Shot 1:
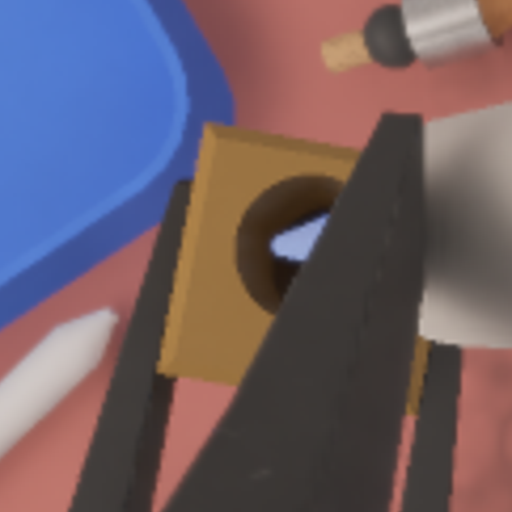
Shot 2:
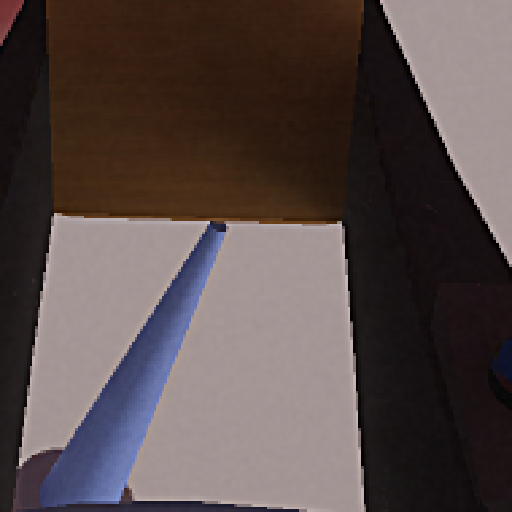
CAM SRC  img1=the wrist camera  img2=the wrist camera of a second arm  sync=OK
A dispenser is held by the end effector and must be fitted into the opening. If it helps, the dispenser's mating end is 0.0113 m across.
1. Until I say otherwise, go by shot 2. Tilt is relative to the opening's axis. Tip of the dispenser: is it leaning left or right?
Right.

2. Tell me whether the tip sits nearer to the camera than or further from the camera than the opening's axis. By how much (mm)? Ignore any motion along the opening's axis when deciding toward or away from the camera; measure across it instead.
nearer, 0.5 mm

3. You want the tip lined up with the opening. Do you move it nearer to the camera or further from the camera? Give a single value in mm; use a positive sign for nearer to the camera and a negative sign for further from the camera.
-0.5

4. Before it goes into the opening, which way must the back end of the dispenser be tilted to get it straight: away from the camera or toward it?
The back end must be tilted 2° toward the camera.

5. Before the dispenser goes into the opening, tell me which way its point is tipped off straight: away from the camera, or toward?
Toward

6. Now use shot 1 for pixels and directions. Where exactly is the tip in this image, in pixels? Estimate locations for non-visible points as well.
(282, 245)

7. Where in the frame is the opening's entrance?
(312, 249)

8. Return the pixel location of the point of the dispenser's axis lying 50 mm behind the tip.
(442, 232)

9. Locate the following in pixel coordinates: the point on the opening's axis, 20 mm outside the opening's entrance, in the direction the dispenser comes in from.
(300, 241)

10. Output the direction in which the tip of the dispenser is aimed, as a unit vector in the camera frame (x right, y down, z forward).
[-0.43, 0.03, 0.90]

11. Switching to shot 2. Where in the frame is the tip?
(219, 225)

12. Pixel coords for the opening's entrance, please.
(201, 141)

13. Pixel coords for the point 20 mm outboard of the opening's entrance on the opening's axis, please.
(197, 274)

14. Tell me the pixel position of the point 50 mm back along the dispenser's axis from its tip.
(88, 479)

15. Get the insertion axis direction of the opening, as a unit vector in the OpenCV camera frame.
[0.03, -0.88, -0.47]

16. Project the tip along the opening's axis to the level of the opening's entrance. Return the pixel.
(222, 144)

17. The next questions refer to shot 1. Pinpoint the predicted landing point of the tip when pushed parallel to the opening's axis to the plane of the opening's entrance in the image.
(290, 250)

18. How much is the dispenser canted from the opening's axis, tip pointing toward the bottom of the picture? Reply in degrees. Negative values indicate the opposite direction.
-1

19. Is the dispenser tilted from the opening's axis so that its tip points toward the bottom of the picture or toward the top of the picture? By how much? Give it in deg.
up, 1 degree

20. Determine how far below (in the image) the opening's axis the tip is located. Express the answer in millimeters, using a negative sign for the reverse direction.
+0.1
